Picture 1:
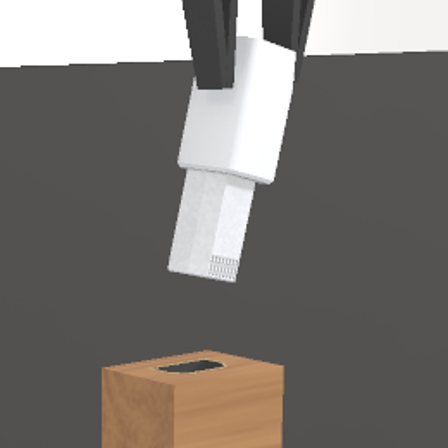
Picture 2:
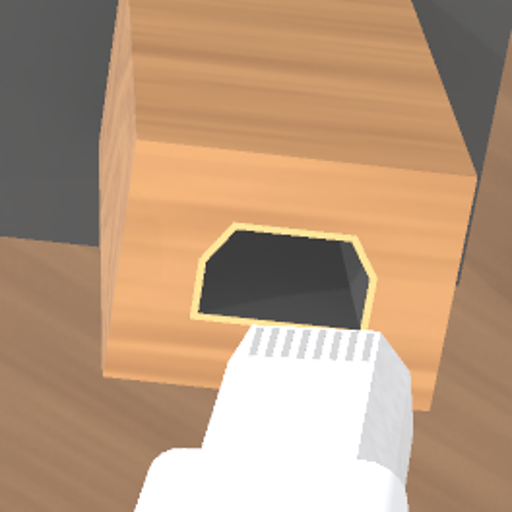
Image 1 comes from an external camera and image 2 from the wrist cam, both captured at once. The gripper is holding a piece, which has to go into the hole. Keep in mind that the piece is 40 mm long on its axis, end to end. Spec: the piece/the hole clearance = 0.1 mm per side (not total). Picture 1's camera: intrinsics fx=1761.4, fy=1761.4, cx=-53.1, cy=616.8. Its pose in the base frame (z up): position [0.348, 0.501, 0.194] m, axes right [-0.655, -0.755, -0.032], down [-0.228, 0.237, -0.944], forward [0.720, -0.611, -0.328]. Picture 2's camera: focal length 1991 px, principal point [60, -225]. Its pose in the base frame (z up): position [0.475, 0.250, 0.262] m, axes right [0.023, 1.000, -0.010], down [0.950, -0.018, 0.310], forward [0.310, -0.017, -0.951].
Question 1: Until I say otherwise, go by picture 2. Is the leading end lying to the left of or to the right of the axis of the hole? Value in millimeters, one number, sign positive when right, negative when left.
1.1

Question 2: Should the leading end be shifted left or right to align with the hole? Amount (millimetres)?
Left, 1.1 mm

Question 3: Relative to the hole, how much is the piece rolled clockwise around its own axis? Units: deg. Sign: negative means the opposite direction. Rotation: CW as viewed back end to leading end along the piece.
-12.4

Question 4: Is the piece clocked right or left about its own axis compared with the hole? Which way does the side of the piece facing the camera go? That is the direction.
Left

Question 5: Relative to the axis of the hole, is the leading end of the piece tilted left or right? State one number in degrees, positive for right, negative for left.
13.1

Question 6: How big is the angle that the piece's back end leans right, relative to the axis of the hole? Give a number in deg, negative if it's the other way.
-13.1

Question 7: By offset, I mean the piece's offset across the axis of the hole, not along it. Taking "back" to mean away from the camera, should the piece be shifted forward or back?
back

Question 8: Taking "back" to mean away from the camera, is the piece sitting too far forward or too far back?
too far forward

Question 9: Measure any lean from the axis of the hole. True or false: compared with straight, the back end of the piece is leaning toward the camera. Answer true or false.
true

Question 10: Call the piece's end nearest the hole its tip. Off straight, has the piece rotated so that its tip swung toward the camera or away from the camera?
Away from the camera
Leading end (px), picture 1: [204, 277]
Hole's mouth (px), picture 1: [192, 367]
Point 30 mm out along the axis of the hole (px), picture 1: [194, 196]
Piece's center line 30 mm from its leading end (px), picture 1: [239, 102]
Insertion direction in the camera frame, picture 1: [0.03, 0.94, 0.33]
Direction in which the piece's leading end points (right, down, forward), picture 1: [-0.17, 0.96, 0.20]
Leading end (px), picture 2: [319, 374]
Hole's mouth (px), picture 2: [286, 278]
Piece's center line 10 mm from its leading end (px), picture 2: [298, 463]
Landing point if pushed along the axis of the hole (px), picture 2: [294, 243]
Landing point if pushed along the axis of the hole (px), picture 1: [202, 369]

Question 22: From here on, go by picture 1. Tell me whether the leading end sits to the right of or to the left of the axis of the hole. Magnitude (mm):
Right, 1.9 mm

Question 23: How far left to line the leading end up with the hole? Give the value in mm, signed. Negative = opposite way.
1.9
